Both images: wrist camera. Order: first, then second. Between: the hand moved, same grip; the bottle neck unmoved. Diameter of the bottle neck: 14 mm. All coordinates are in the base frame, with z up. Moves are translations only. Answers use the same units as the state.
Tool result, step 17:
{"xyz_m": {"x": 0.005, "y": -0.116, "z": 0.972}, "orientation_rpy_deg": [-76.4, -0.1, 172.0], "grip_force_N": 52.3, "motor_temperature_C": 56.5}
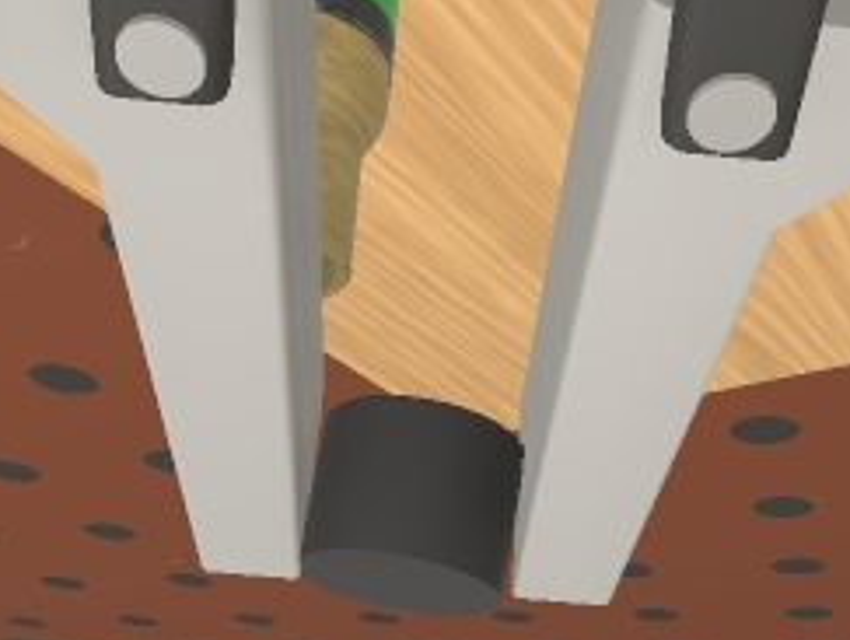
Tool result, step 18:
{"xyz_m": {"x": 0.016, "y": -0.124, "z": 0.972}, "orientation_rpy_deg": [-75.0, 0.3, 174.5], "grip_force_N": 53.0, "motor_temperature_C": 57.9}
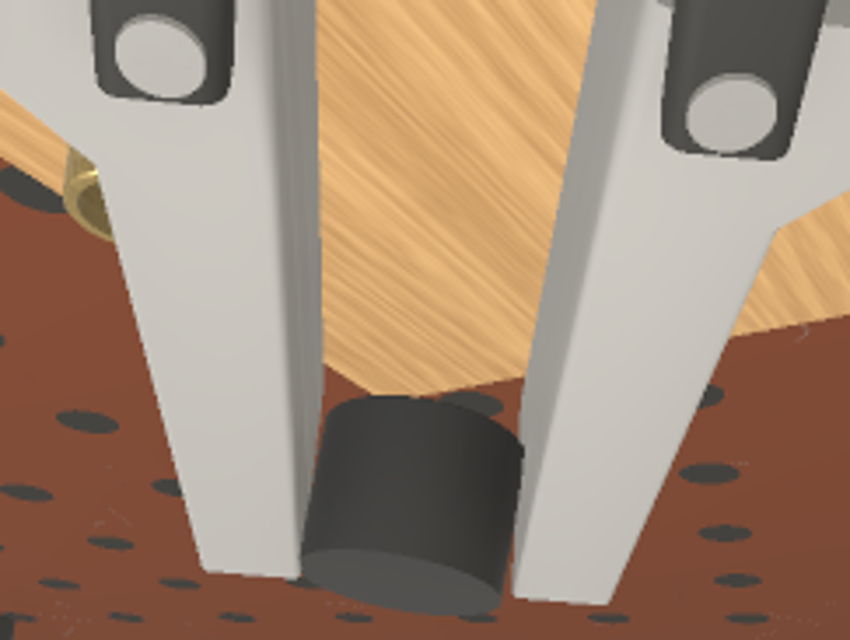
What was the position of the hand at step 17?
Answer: {"x": 0.005, "y": -0.116, "z": 0.972}

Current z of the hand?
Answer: 0.972 m

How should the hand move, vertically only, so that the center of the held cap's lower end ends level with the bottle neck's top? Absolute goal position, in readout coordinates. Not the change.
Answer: {"x": 0.016, "y": -0.124, "z": 0.955}

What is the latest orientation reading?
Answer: [-75.0, 0.3, 174.5]
